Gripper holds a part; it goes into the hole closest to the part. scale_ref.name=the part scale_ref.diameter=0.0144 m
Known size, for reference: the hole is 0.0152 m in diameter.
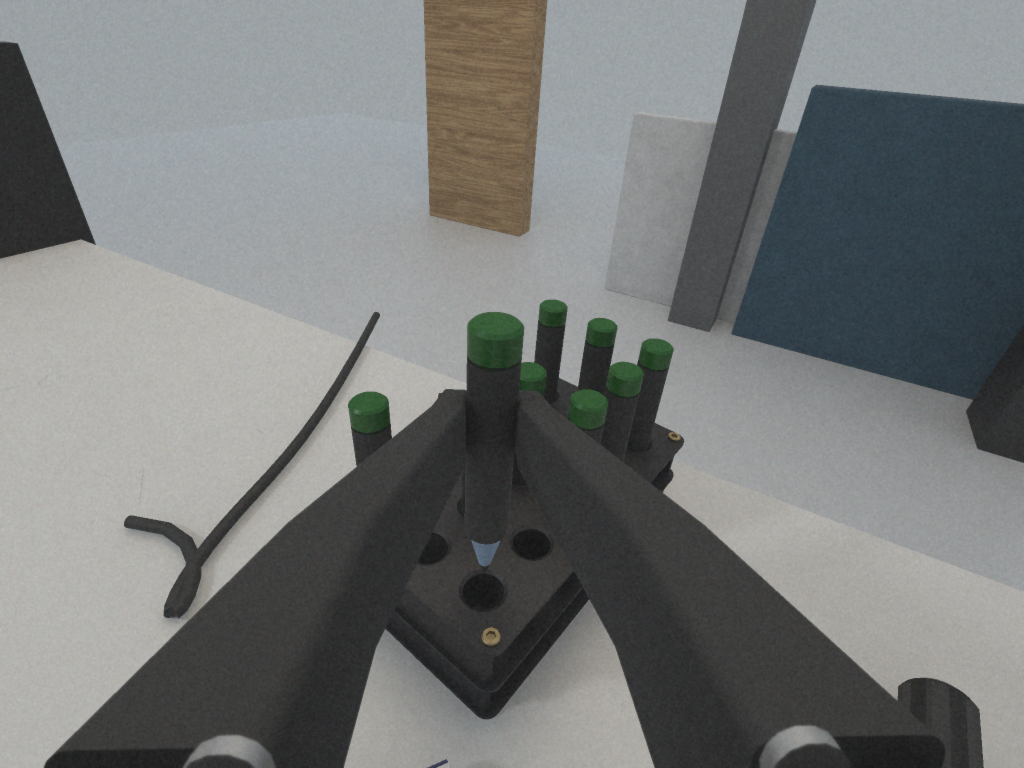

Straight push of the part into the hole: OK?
Yes. It's lined up and straight, so slide it straight in.
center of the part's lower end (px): (484, 571)
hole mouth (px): (483, 589)
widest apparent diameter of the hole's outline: 41 px
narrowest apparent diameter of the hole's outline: 36 px
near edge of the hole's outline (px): (482, 608)
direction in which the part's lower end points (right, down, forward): [-0.06, 0.83, 0.56]
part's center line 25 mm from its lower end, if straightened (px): (486, 523)
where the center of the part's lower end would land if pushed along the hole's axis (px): (483, 589)
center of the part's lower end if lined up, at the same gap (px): (484, 571)
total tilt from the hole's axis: 0.2°
